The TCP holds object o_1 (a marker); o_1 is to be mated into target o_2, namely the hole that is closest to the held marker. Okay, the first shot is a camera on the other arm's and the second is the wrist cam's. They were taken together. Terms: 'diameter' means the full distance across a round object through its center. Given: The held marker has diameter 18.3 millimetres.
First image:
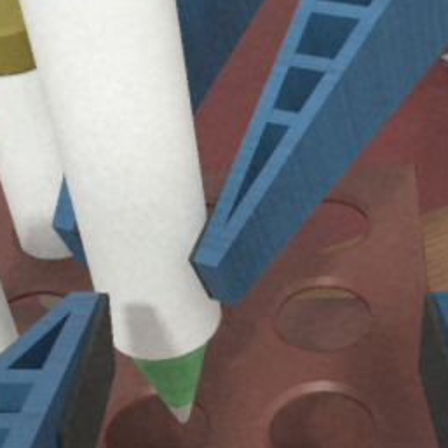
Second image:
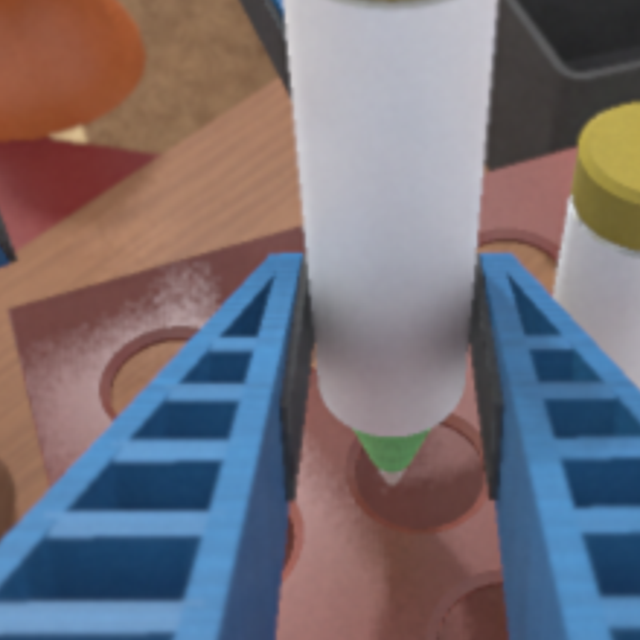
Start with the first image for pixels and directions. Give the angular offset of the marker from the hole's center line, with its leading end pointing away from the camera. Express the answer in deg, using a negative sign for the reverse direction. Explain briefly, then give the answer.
Leading end at (183, 418)
50 mm back along its center line: (135, 184)
If it were straight, that would be at (135, 184)
The difference has a component of 0.0 px toward the camera
At about 4.09 px/mm, that's 0.0 / 4.09 = 0.0 mm
Its tail end leans asin(0.0 / 50) = 0° that way
Answer: 0
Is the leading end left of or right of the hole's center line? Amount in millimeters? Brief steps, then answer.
Leading end at (183, 418), hole at (157, 428)
Gap along the axis ≈ 1.3 mm
Pushed straight in, it lands at (184, 423)
Its miss has a component of 27.6 px right
Scale that way ≈ 5.72 px/mm
Offset = 27.6 / 5.72 = 4.8 mm
Answer: 4.8 mm right
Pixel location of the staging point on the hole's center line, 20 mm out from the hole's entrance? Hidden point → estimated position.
(138, 347)
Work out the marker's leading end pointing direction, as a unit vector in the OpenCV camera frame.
[0.06, 0.71, 0.70]
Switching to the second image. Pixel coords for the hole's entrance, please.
(420, 467)
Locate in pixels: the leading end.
(392, 478)
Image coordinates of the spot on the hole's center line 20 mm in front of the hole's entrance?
(422, 384)
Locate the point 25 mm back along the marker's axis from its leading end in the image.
(391, 371)
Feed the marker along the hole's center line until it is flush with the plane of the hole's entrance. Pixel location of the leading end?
(392, 483)
